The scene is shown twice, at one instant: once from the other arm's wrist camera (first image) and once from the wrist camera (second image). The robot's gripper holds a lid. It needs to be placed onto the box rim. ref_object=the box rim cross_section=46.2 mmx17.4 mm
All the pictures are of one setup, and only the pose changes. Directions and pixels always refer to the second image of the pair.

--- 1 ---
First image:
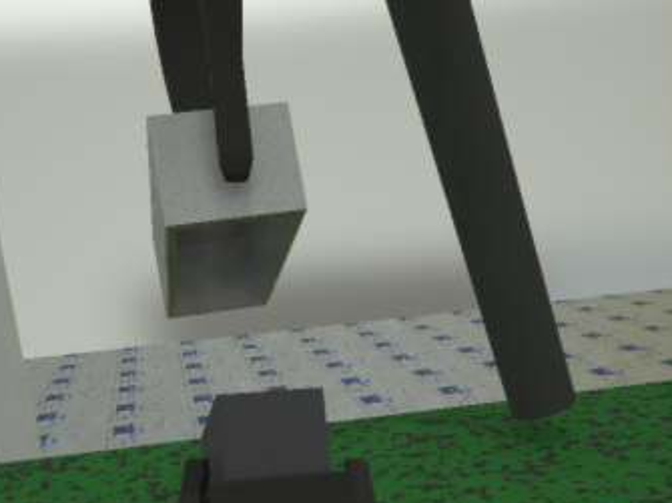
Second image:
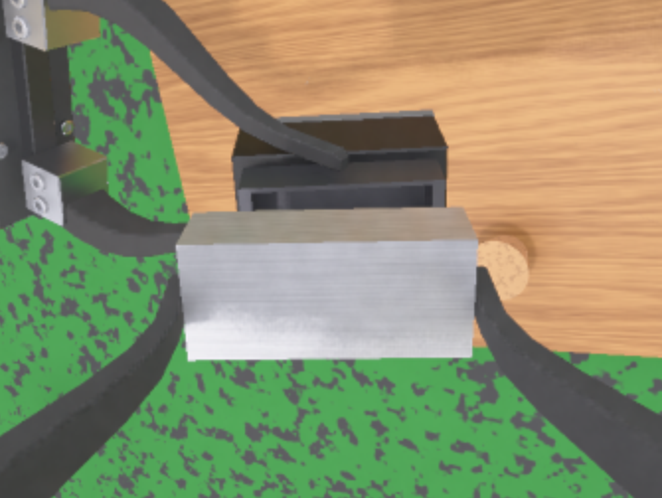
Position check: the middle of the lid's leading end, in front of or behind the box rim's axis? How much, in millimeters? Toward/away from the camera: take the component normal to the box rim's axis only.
2.9 mm in front

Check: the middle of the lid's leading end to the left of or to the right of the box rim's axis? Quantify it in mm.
3.4 mm left

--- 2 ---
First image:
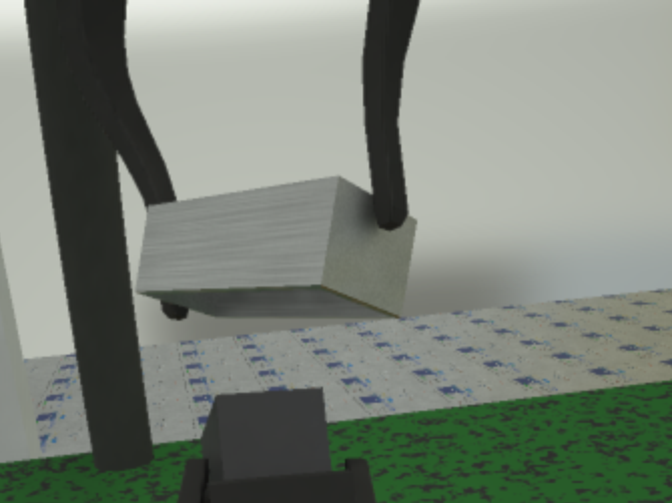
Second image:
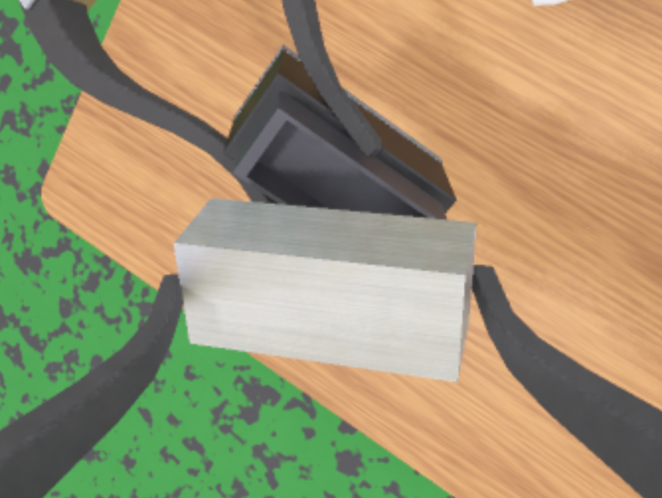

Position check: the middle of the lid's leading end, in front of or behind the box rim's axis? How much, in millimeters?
3.3 mm behind

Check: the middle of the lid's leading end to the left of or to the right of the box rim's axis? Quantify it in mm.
1.6 mm left

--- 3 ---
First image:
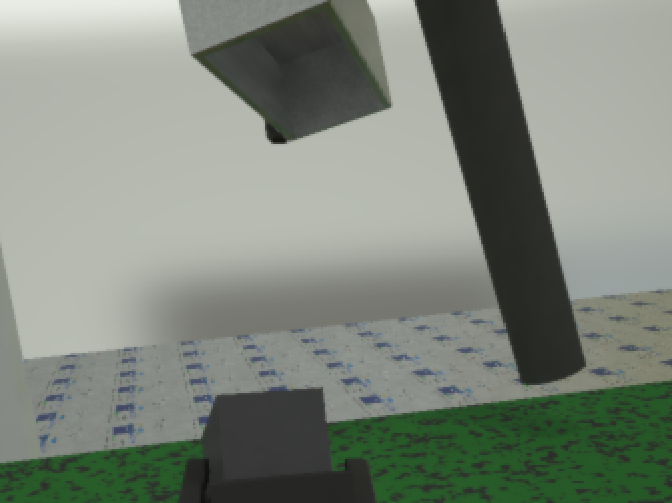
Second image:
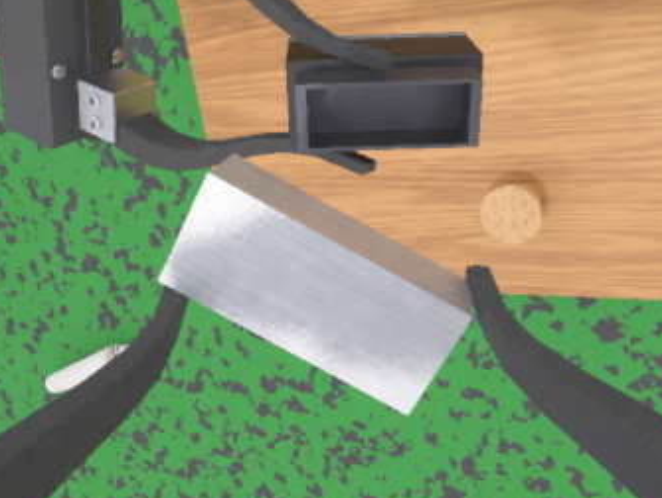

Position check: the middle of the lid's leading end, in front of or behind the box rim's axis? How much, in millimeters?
10.9 mm behind

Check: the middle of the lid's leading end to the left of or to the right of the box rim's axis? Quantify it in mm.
18.2 mm left
